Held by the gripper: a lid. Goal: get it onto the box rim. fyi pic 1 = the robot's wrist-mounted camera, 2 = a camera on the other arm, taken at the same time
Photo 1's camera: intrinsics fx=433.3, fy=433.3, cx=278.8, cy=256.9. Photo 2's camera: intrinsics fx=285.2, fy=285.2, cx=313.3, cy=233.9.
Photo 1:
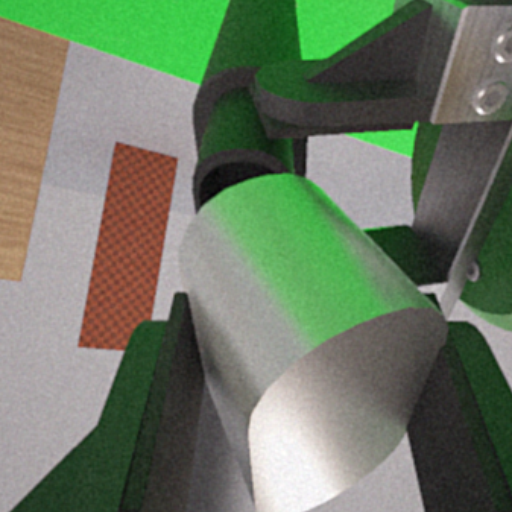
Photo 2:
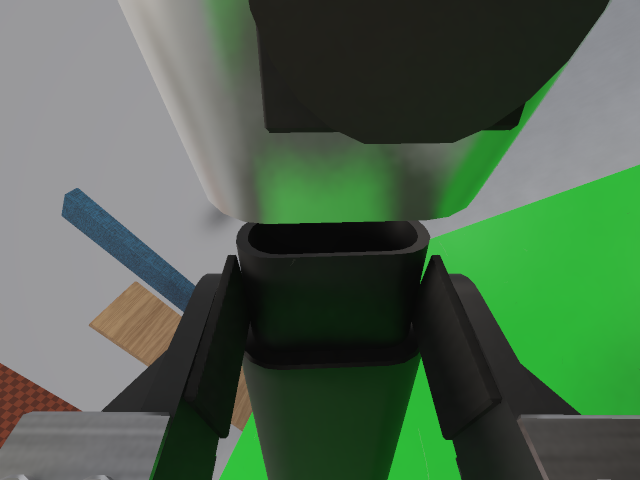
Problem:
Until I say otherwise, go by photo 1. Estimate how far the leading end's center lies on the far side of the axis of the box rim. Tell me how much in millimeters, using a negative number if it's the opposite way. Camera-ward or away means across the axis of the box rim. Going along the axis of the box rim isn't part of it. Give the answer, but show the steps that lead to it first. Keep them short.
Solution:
Photo 1: leading end at (261, 294), box rim at (246, 240)
Photo 2: leading end at (339, 165), box rim at (332, 231)
Let g be the gap along the axis, d the offset away from photo 1's camera, and s the offset to the right in photo 1
s ≈ 3.0 mm
In photo 1 it looks 8.3 mm out along the axis: 0.65 g + 0.76 d - 0.02 s = 8.3
In photo 2 it looks 10.5 mm out along the axis: 0.87 g - 0.01 d - 0.5 s = 10.5
Solving: g = 13.8 mm, d = -0.8 mm
Final answer: -0.8

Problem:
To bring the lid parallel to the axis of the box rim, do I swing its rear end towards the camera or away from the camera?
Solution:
Away

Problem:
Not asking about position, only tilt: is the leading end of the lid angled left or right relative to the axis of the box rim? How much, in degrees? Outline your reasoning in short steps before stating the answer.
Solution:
Leading end at (261, 294)
20 mm back along its center line: (324, 402)
If it were straight, that would be at (255, 416)
The difference has a component of 68.3 px right
At about 8.08 px/mm, that's 68.3 / 8.08 = 8.5 mm
Its rear end leans asin(8.5 / 20) = 25° that way, so its leading end points left
Final answer: Left, 25°

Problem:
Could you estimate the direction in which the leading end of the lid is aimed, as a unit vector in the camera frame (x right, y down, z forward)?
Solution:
[-0.42, -0.62, 0.66]

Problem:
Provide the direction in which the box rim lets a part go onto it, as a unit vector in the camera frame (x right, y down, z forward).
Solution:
[0.00, -0.68, 0.73]

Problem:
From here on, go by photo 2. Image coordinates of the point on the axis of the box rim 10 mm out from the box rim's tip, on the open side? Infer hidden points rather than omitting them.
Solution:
(333, 181)

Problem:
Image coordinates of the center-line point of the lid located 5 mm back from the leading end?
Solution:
(342, 138)

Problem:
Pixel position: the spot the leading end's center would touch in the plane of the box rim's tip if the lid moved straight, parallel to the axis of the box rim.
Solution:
(337, 239)

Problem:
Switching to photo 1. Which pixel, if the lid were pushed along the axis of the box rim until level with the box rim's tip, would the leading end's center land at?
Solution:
(263, 237)
